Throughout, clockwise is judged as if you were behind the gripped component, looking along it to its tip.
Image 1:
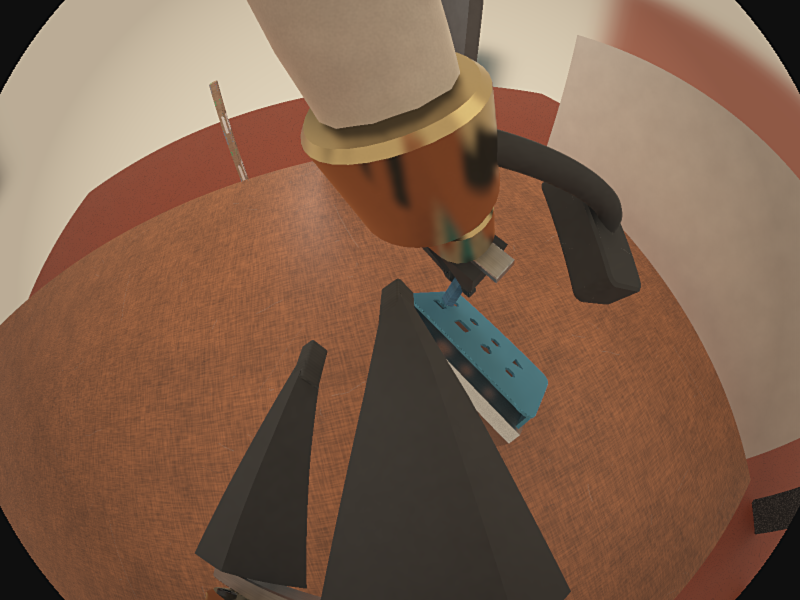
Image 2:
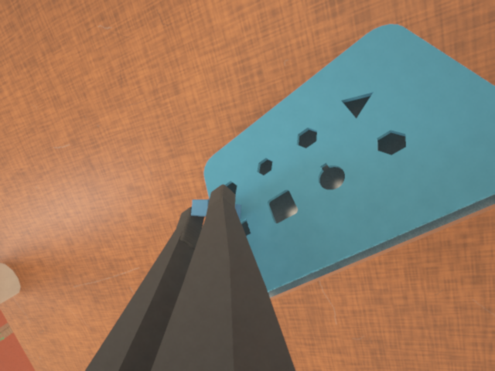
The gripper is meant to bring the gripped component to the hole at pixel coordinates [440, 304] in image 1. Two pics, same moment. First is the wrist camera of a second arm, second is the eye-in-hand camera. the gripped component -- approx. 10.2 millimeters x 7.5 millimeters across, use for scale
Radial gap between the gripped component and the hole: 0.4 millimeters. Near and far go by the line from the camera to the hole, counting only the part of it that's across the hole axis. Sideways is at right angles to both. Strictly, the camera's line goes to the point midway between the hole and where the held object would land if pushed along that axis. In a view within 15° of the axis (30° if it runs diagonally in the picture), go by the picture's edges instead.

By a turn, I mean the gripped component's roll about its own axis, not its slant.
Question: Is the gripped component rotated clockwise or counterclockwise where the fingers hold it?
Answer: Clockwise

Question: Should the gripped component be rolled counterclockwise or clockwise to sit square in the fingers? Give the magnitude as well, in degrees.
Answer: Counterclockwise, 29 degrees
